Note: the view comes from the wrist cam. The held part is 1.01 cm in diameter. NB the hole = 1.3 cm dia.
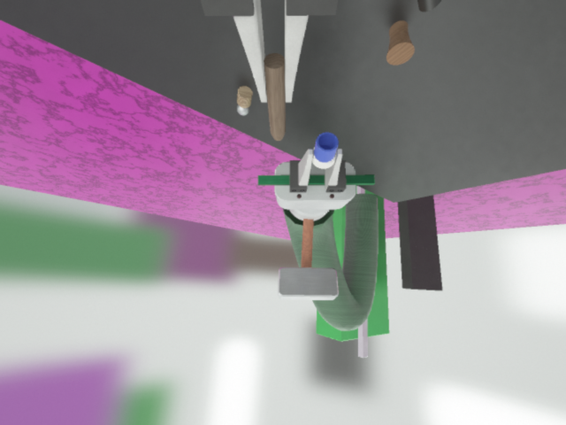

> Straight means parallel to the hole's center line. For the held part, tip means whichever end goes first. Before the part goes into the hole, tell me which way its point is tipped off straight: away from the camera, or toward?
Toward
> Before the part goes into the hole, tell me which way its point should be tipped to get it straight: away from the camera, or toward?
Away
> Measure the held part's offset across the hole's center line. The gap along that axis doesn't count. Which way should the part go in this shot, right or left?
It should go right.
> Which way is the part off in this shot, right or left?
It's off to the left.
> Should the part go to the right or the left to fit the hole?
It should go to the right.
